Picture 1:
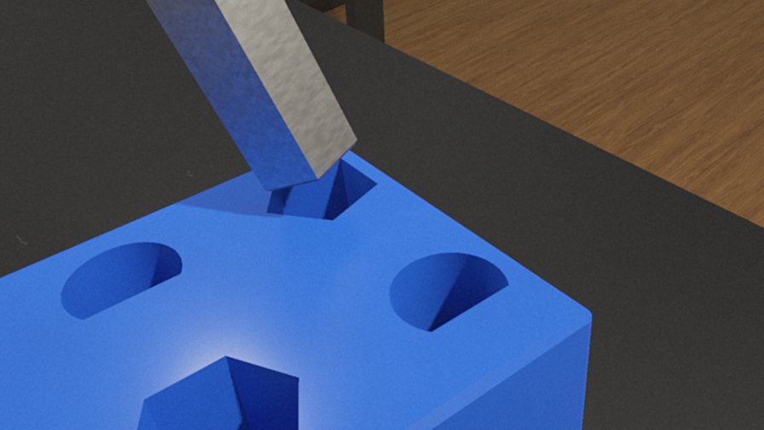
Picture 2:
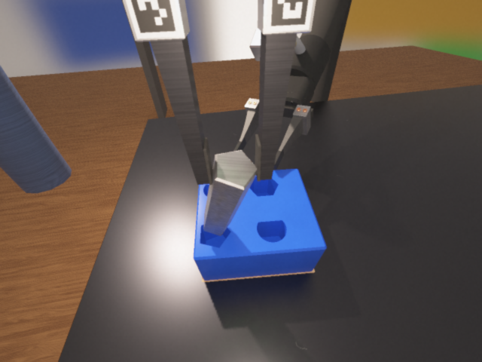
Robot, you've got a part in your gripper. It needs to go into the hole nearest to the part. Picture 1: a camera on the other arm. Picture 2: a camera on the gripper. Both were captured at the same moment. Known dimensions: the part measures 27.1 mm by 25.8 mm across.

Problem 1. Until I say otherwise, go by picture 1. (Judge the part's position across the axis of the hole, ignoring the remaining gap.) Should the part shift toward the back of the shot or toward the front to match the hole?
Toward the back
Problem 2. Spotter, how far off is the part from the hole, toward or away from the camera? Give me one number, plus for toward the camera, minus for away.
+5.4 mm
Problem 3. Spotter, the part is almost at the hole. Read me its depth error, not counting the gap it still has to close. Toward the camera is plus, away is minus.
+5.4 mm
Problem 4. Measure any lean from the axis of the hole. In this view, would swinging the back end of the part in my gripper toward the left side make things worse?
Yes
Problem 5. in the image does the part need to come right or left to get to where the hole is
right
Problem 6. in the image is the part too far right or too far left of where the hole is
too far left
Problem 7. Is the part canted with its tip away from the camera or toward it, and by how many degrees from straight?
Tip toward the camera, 7°
